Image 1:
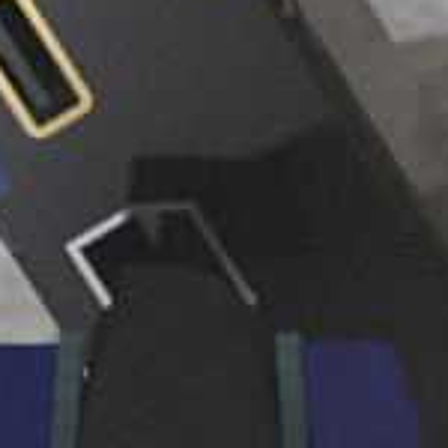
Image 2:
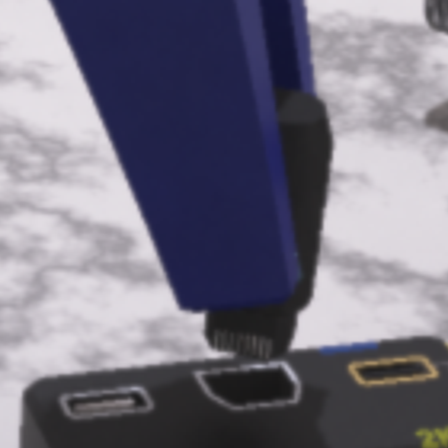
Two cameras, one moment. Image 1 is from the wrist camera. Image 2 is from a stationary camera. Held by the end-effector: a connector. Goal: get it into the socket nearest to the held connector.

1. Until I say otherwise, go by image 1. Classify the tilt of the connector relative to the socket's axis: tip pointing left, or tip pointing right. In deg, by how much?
0.0°
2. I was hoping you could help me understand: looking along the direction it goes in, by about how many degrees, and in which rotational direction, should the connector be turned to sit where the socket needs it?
31.9° counterclockwise
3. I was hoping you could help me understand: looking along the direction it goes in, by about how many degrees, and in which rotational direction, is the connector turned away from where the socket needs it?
31.9° clockwise
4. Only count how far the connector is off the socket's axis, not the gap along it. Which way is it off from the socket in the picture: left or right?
Right
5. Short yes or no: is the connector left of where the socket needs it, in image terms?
No
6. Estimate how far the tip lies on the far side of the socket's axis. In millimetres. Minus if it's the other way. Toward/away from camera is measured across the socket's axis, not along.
1.6
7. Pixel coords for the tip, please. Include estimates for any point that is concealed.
[179, 341]
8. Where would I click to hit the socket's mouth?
[168, 284]
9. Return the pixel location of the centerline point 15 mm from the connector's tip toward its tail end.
[179, 422]
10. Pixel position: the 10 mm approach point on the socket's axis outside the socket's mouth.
[167, 329]
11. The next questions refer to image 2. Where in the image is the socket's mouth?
[252, 386]
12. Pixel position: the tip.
[247, 341]
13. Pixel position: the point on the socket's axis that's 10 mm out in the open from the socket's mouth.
[259, 333]
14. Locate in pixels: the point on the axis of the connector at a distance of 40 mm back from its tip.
[275, 109]
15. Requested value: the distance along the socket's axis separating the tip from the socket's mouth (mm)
8.7 mm
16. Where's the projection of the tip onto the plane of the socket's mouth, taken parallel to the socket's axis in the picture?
[241, 387]
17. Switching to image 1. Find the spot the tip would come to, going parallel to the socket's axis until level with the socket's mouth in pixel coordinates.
[179, 301]
